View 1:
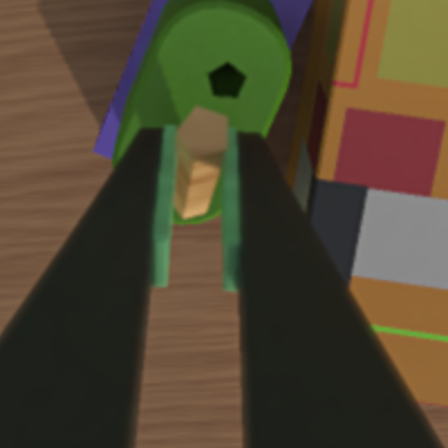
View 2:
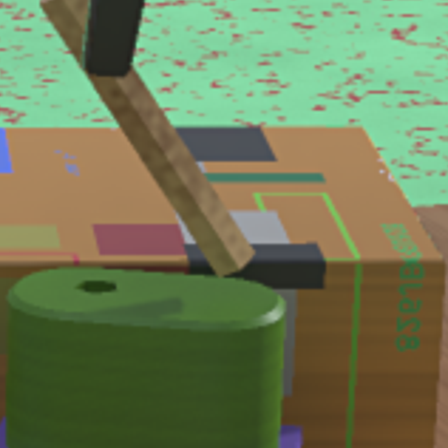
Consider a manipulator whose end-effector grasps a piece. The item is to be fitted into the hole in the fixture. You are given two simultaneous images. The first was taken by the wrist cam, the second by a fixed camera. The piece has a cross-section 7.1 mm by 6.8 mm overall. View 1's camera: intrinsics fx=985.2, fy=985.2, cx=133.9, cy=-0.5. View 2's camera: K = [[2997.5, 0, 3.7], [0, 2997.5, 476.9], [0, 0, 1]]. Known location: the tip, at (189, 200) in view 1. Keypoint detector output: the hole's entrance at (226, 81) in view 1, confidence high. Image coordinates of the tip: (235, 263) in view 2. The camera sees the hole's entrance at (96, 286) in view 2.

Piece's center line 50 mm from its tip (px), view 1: (203, 139)
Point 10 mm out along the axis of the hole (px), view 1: (227, 98)
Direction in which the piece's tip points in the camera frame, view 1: [0.02, 0.36, 0.93]
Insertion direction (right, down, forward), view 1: [0.07, -0.22, 0.97]
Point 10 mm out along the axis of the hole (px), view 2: (98, 228)
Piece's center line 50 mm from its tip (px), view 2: (71, 13)
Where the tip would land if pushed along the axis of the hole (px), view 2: (234, 293)
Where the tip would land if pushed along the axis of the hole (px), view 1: (190, 189)

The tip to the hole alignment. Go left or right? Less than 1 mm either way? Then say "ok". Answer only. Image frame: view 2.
Left

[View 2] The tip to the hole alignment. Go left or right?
Left

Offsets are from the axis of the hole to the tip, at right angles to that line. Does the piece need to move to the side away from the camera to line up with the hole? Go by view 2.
Yes

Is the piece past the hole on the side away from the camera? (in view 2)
No

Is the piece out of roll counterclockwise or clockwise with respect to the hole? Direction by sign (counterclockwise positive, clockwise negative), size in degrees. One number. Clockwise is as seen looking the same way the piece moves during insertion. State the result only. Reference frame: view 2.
20

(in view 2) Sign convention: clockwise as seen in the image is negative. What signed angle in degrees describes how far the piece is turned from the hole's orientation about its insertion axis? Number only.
20

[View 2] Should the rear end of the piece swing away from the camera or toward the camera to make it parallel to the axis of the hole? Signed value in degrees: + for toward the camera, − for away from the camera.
-6

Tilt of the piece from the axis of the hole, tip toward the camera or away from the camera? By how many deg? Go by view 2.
Away, 6°

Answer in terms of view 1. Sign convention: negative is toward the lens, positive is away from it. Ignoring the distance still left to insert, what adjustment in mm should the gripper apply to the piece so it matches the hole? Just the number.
-22
